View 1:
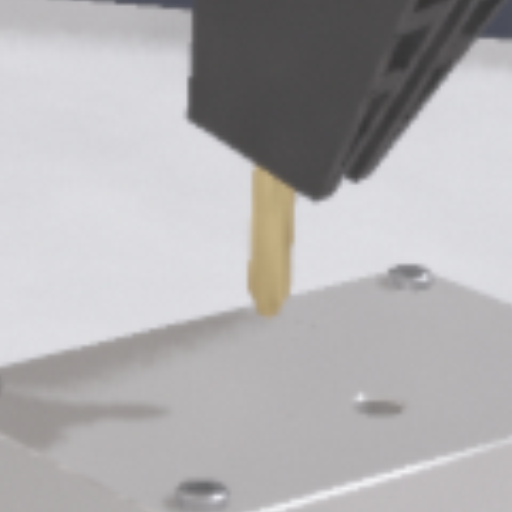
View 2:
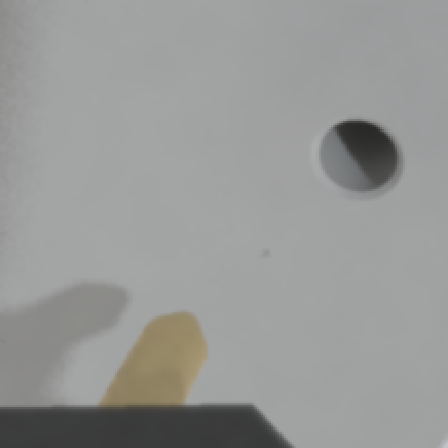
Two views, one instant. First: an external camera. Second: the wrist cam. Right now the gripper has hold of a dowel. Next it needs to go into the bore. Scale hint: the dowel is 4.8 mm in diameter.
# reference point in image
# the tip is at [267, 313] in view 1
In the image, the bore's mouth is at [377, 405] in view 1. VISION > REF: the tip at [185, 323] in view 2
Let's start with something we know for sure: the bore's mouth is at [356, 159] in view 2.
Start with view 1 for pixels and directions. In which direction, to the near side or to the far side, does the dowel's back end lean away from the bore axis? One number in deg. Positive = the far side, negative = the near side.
0
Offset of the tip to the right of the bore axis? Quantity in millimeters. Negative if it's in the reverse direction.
-13
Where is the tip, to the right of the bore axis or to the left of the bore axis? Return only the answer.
Left
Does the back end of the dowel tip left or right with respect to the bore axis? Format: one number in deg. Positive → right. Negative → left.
0
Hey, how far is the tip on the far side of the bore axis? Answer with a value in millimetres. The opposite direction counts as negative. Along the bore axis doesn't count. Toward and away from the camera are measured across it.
-4
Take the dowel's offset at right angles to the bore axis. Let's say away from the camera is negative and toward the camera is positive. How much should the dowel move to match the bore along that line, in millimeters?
-4 mm
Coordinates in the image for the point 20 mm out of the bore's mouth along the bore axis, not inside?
[385, 234]
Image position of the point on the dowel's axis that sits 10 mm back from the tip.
[272, 227]
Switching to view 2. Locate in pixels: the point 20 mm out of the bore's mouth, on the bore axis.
[294, 293]
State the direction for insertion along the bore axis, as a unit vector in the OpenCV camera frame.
[0.37, -0.40, 0.84]
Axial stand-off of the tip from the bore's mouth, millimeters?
12 mm
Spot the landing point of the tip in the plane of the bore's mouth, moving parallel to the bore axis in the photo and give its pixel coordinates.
[229, 249]
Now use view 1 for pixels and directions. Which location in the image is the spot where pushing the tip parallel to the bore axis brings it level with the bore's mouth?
[263, 412]
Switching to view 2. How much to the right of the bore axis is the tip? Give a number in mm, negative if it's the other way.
-5
